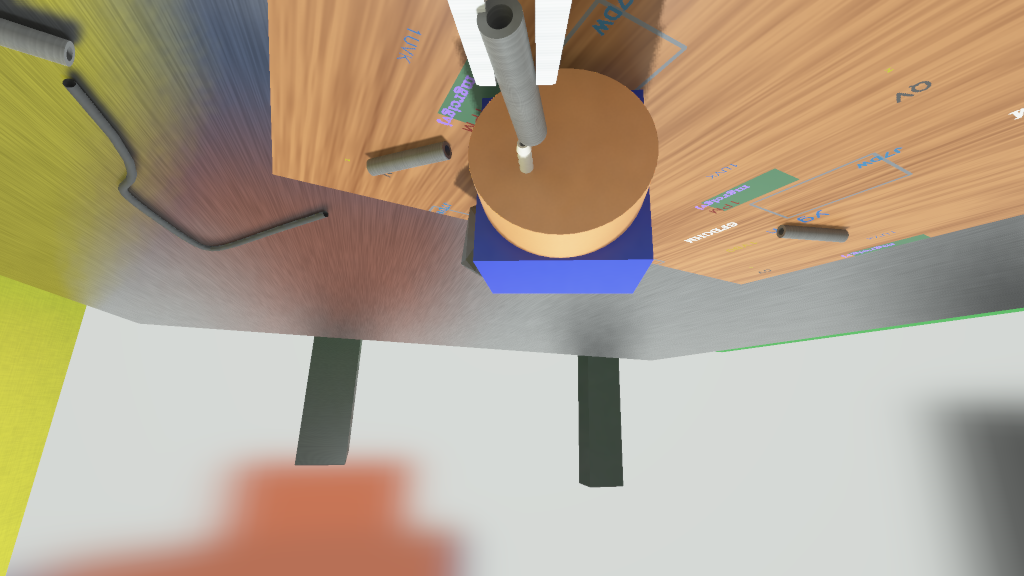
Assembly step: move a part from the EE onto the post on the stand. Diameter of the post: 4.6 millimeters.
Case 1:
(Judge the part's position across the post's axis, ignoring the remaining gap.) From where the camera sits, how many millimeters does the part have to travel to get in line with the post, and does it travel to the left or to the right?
3 mm, to the left

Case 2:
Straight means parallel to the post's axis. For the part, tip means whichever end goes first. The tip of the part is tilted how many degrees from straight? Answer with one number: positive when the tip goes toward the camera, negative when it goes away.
-8°

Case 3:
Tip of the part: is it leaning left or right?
Right.
